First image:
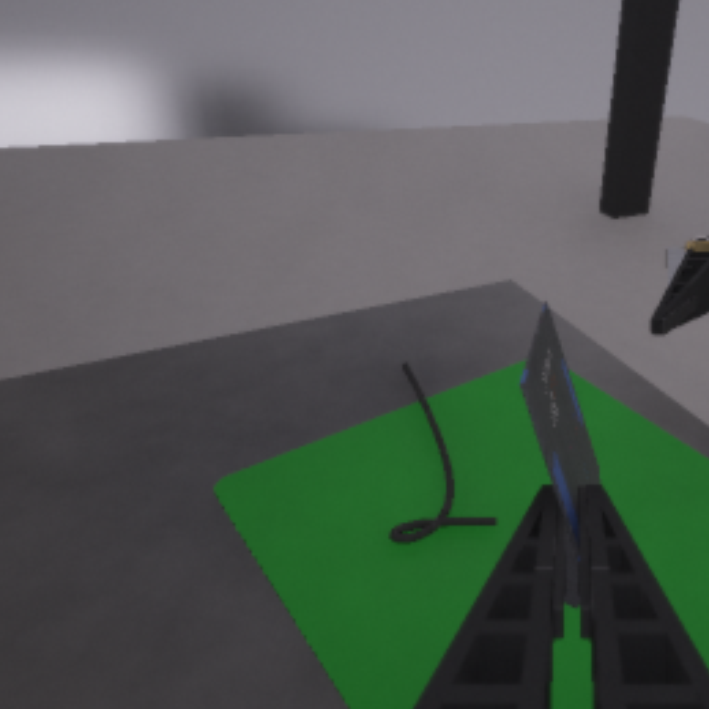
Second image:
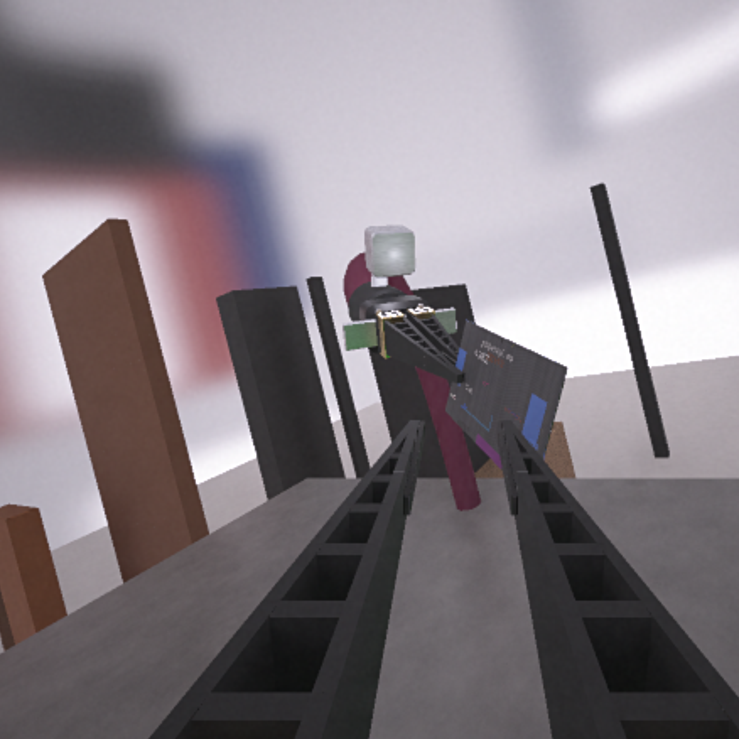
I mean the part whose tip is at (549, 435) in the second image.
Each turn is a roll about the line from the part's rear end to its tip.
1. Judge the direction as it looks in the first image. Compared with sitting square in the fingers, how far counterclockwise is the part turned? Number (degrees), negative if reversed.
17
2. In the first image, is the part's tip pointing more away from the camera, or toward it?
Away
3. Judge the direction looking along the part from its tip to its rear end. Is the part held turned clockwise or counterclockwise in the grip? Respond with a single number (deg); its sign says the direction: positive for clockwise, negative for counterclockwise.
17
